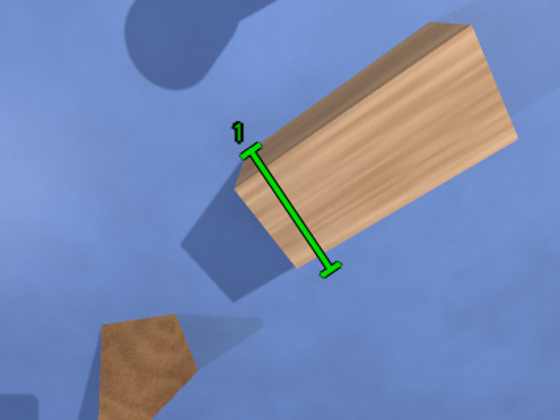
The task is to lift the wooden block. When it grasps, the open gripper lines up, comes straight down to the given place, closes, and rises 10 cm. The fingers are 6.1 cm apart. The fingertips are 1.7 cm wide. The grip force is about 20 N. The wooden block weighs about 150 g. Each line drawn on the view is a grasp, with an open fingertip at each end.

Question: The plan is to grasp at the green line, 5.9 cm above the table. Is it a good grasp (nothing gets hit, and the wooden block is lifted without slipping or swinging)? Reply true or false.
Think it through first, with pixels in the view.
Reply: Open fingertips: (250, 150) and (330, 269)
Way in: clear.
Between the pads: nothing. They close 0.5 cm short of it.
Answer: false
